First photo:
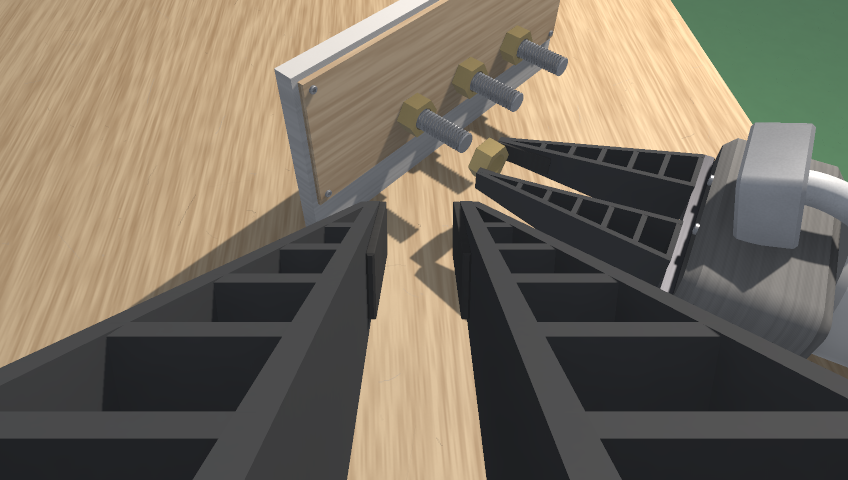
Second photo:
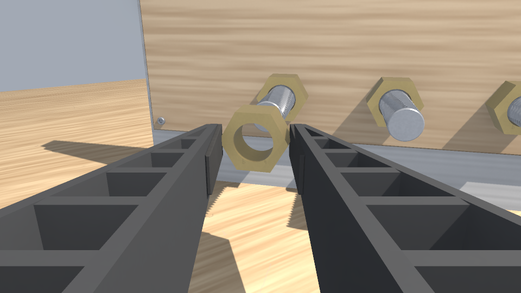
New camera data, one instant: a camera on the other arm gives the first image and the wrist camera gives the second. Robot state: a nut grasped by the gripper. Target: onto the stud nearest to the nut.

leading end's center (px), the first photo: (480,156)
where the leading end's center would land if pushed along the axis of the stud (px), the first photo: (465,147)
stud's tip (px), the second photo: (266,117)
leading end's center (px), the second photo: (260,132)
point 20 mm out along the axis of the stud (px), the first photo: (496,161)
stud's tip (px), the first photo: (466,143)
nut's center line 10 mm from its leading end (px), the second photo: (253,142)
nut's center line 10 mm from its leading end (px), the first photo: (496,165)
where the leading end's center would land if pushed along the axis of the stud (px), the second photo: (266,124)
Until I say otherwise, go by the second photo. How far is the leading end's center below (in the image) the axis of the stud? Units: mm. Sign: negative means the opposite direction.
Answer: 3
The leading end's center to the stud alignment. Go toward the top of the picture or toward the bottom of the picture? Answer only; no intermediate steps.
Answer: up
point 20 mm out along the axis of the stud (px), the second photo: (253,134)
